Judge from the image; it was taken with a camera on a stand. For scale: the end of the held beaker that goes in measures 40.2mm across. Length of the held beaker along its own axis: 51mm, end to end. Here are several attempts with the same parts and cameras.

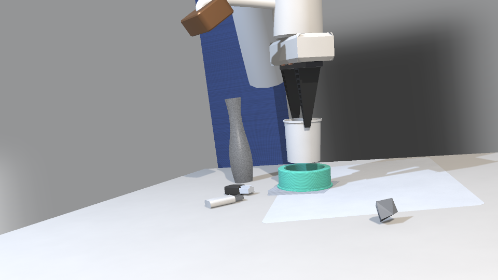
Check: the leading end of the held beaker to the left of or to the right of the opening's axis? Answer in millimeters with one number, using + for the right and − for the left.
0.0

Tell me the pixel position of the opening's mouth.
(304, 167)

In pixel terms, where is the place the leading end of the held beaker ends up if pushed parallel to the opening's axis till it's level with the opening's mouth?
(304, 167)

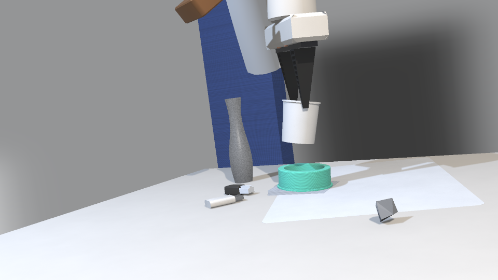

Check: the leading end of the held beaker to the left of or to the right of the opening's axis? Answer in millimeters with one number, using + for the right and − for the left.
-6.3

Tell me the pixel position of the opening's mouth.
(304, 167)

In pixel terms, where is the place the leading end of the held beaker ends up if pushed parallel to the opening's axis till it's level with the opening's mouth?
(299, 166)

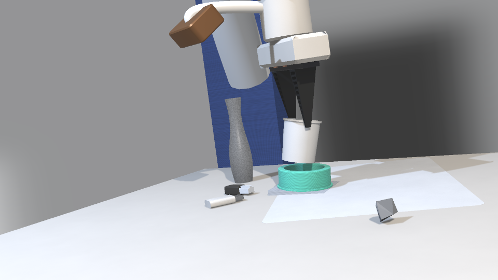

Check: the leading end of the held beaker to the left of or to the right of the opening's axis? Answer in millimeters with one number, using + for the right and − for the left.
-7.0

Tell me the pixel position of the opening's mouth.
(304, 167)

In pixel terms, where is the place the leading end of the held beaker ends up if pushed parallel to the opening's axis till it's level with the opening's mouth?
(298, 167)

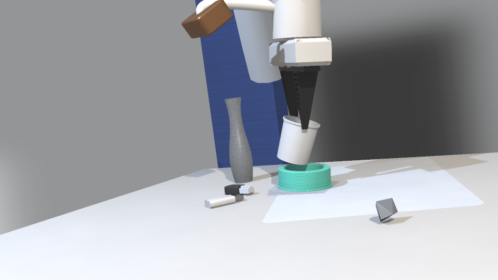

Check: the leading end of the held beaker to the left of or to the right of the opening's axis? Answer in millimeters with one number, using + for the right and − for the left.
-14.3

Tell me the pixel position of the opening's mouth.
(304, 167)

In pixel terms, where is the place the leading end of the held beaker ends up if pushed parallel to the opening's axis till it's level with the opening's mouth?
(292, 165)

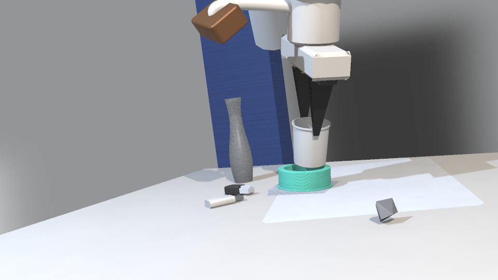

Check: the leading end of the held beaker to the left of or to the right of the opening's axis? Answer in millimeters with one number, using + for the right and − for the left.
7.3

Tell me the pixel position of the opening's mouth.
(304, 167)

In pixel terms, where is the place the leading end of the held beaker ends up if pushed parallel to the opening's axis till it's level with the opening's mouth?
(310, 165)
